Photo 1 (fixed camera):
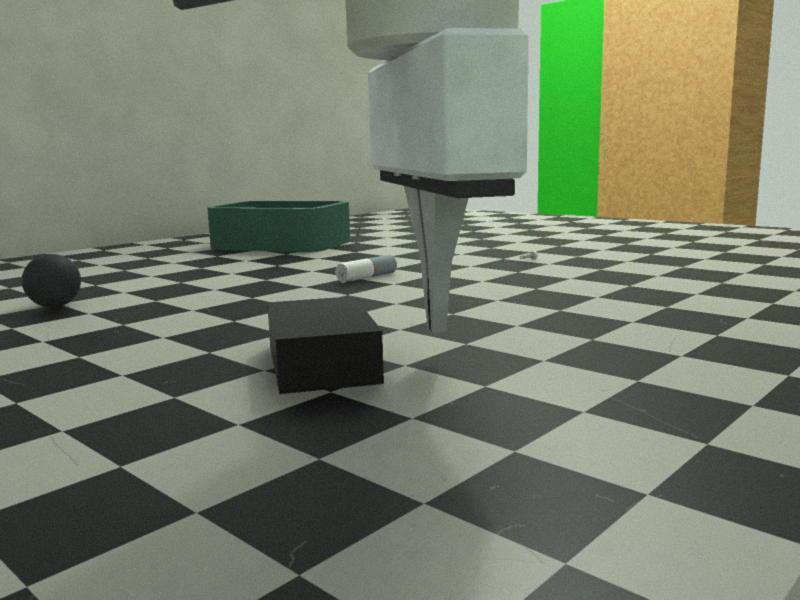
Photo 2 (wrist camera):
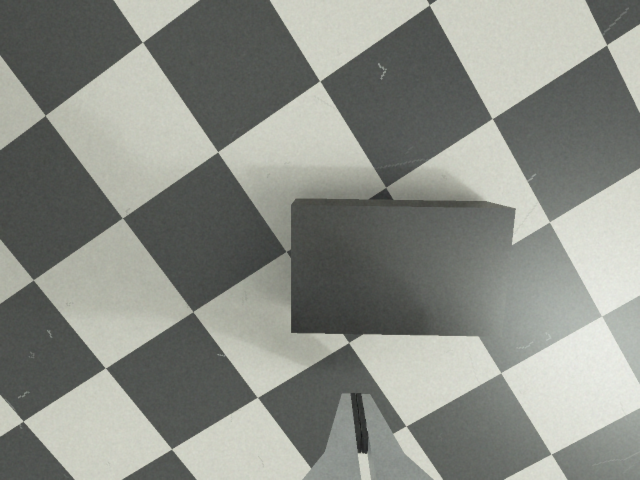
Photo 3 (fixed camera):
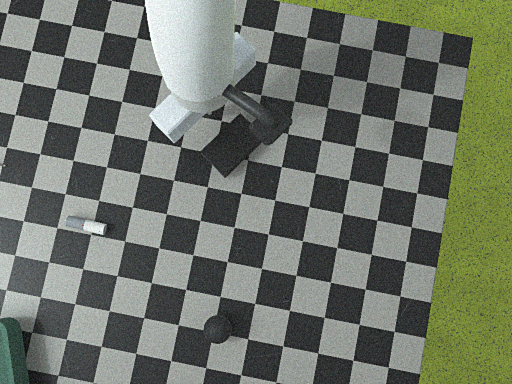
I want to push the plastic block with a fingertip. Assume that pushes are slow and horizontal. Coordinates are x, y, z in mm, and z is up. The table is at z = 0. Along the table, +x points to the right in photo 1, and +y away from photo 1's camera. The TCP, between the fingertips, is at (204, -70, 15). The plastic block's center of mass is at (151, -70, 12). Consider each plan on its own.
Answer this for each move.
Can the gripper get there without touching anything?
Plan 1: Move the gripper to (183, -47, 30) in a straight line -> Yes.
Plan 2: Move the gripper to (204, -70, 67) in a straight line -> Yes.
